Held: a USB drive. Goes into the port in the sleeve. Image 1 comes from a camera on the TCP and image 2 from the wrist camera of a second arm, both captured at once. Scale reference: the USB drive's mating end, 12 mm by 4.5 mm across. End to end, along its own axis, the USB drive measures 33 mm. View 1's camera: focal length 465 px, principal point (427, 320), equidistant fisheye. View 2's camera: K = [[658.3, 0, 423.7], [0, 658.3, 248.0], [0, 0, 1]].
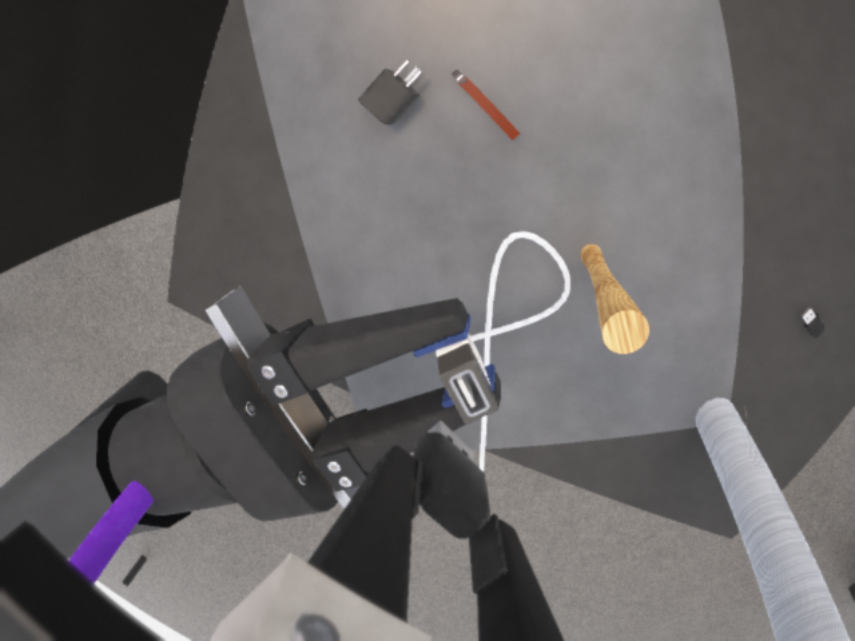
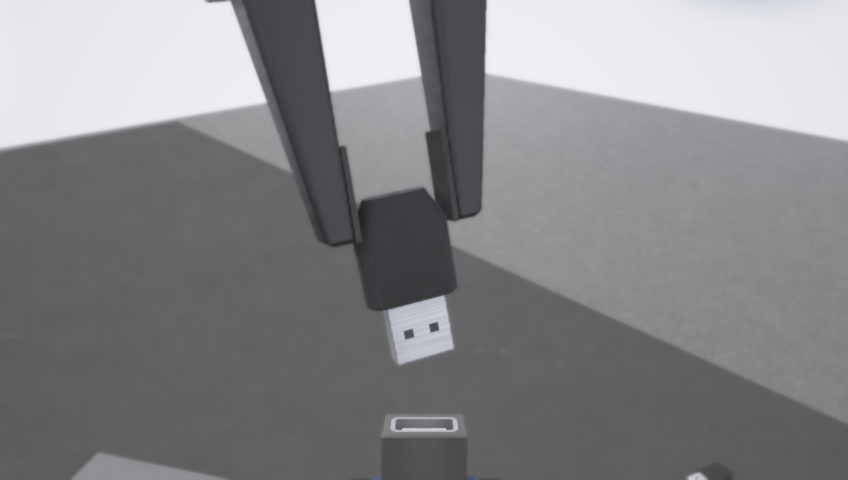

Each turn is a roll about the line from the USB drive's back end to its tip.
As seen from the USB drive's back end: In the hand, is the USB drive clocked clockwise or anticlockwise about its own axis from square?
Clockwise
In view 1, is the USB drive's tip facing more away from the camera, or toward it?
Away
